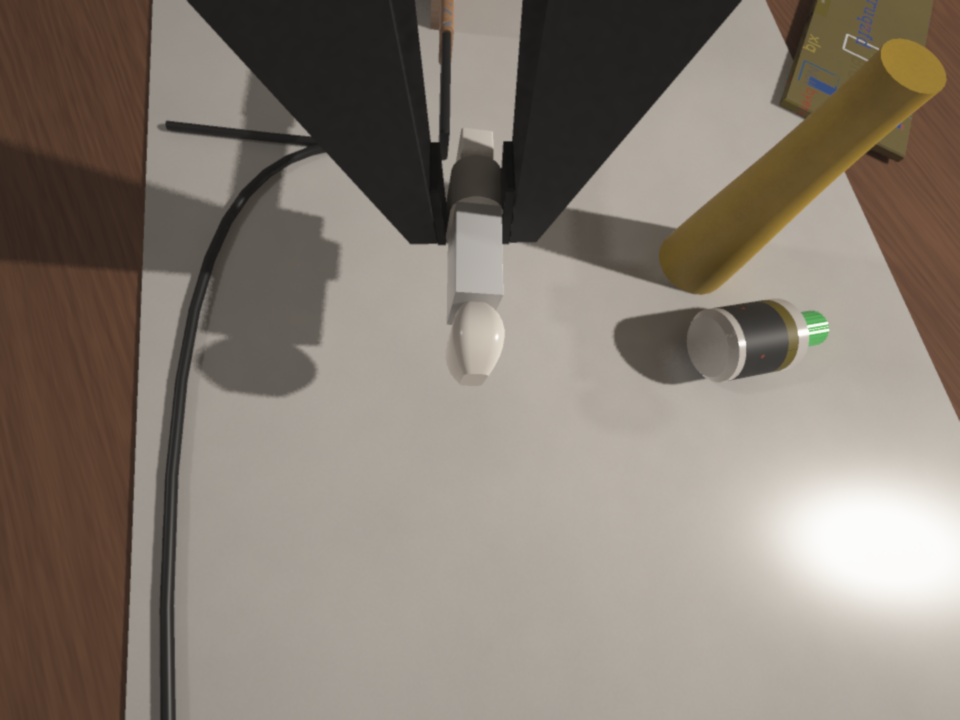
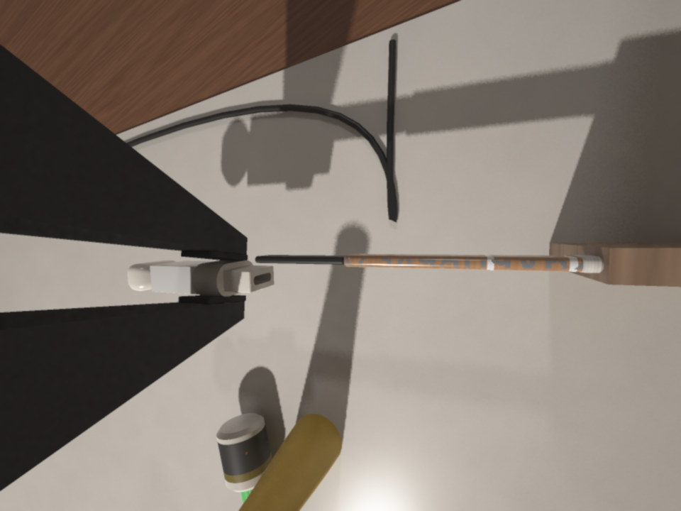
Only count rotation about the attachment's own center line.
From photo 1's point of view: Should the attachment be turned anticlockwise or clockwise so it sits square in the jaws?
Anticlockwise
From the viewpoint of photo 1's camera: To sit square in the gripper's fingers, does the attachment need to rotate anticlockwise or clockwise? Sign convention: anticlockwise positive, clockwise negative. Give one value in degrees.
+9
